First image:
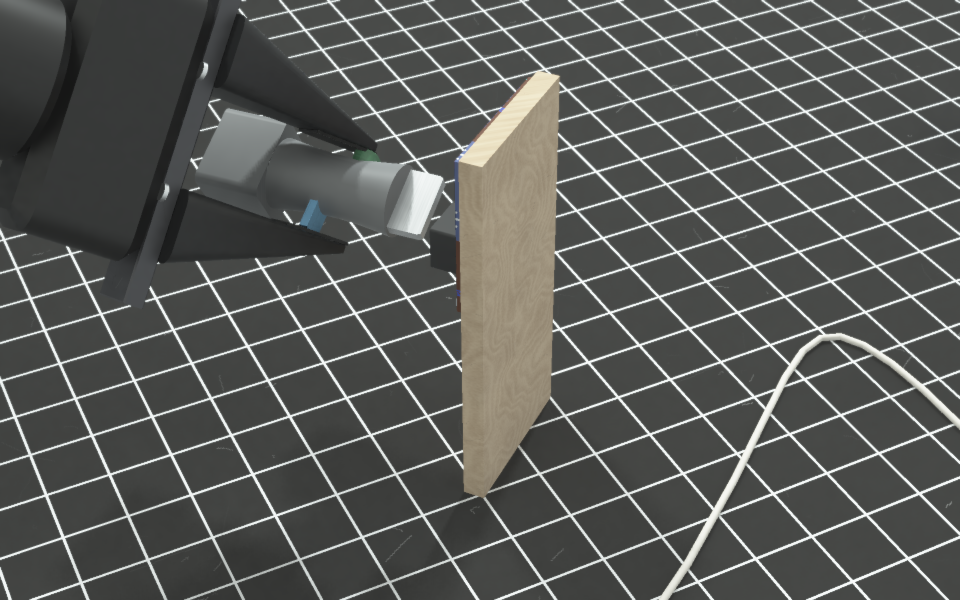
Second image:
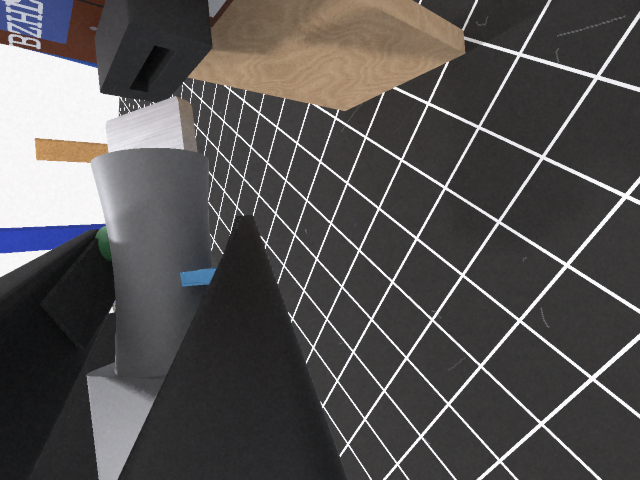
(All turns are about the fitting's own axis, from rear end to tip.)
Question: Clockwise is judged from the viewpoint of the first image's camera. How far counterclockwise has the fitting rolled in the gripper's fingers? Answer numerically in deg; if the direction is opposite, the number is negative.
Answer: -18.7
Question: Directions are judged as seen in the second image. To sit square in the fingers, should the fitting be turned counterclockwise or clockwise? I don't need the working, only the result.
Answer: Clockwise
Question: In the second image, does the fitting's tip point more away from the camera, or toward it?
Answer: Away
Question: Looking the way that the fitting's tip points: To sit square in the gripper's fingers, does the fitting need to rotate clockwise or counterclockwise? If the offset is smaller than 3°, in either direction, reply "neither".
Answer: Clockwise
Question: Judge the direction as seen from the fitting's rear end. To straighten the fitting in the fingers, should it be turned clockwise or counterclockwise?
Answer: Clockwise
